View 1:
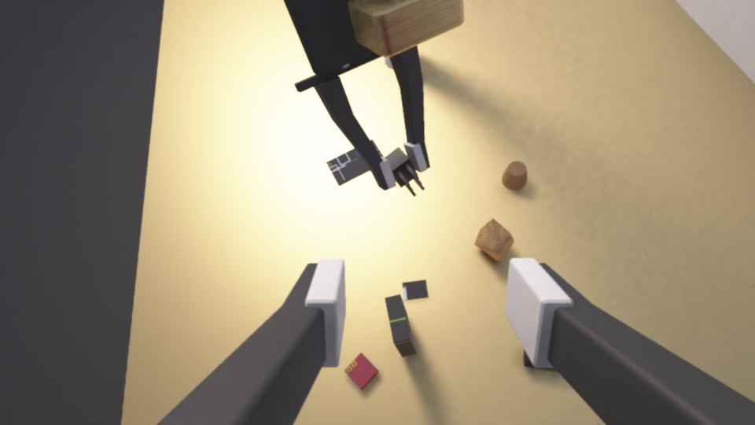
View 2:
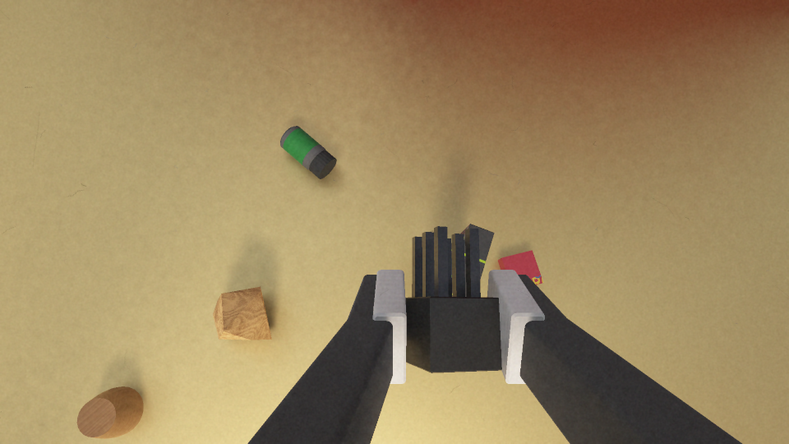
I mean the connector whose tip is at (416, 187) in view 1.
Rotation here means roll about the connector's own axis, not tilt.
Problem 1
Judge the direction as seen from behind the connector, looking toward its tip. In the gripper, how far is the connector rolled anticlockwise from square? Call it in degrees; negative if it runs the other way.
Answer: -16
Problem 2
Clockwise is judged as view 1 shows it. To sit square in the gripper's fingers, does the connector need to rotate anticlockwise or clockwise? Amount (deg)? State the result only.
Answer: clockwise, 16°
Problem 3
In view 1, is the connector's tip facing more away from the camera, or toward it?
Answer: toward
